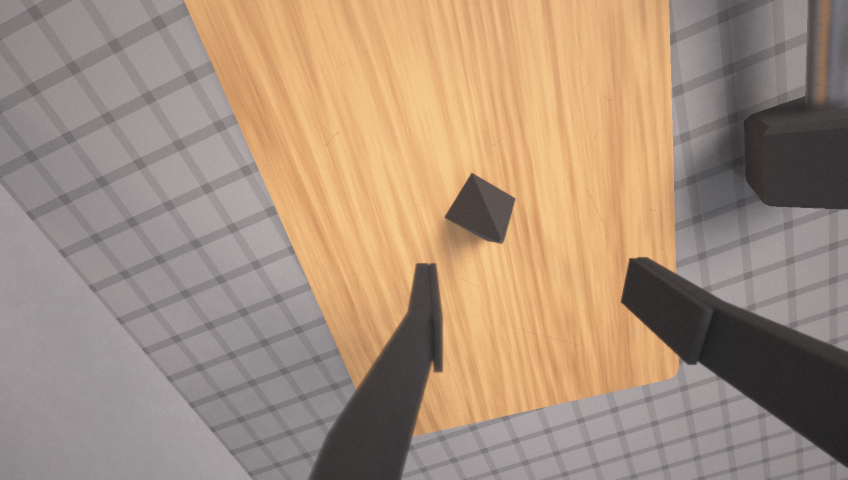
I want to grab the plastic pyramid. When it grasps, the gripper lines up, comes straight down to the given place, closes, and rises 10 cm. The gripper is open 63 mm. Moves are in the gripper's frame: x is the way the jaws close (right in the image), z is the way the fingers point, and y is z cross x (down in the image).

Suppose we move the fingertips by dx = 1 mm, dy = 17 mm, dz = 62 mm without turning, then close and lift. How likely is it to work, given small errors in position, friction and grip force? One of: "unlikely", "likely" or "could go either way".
unlikely

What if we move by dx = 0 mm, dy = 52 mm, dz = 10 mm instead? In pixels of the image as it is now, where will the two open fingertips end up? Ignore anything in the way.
(436, 386) and (587, 381)

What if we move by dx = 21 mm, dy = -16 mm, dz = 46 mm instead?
(479, 202) and (620, 199)
